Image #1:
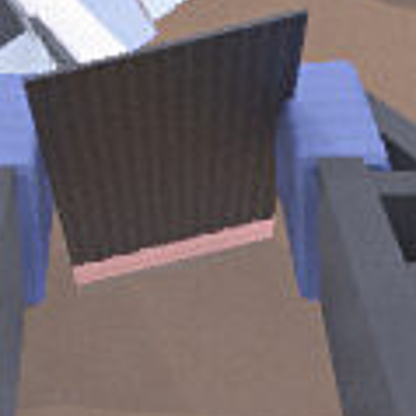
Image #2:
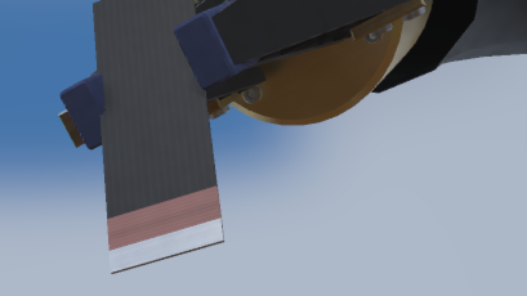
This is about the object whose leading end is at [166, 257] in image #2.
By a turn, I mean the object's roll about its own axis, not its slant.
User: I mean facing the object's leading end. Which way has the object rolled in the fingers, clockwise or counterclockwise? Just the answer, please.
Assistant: clockwise

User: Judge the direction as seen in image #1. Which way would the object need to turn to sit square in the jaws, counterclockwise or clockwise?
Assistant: clockwise

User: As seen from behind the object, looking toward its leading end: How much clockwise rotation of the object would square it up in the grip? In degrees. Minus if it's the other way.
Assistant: +13

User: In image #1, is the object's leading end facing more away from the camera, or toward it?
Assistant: away

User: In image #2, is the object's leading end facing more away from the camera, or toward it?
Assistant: toward

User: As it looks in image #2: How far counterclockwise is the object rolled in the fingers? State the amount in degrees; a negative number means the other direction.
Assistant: -13
